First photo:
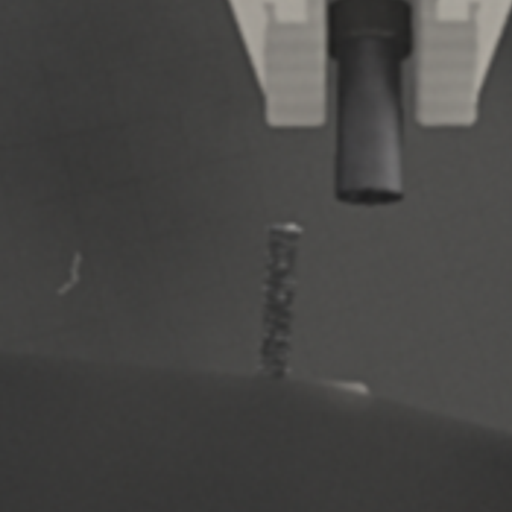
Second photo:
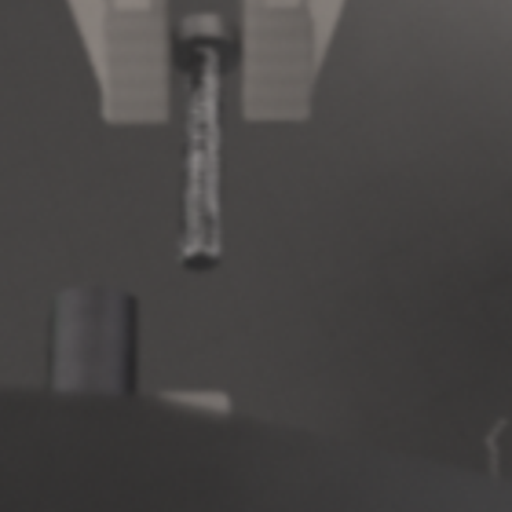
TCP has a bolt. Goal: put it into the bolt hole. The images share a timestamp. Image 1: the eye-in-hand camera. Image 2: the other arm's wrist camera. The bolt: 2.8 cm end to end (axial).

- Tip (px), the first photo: [284, 226]
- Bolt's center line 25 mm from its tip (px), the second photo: [205, 56]
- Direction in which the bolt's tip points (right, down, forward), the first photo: [0.06, -0.96, 0.26]
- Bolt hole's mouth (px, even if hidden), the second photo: [94, 302]
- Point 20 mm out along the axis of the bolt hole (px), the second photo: [100, 112]
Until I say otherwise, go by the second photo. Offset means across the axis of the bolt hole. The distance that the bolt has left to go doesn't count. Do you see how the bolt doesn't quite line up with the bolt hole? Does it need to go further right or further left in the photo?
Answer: It needs to go further left.
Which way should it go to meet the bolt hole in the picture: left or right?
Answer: Left
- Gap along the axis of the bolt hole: 3.6 mm
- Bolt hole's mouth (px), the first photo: [369, 197]
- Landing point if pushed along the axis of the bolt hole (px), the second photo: [199, 299]
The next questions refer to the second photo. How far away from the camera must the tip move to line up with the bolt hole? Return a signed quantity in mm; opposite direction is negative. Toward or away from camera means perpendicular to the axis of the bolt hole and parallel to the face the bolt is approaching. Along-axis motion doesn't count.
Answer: 0.8
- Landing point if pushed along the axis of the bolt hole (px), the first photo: [285, 195]
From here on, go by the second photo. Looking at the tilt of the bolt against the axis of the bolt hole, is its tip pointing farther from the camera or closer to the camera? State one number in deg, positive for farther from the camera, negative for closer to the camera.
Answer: -7.8
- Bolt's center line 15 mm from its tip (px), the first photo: [274, 364]
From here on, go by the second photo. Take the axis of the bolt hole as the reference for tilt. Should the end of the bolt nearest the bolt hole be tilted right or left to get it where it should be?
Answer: right
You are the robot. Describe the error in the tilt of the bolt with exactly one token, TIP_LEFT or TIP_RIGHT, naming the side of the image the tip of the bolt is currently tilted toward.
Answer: TIP_LEFT
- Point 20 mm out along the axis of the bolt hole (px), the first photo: [369, 378]
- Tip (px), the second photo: [198, 262]
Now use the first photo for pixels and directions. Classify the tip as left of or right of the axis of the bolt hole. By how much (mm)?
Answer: Left, 9.8 mm
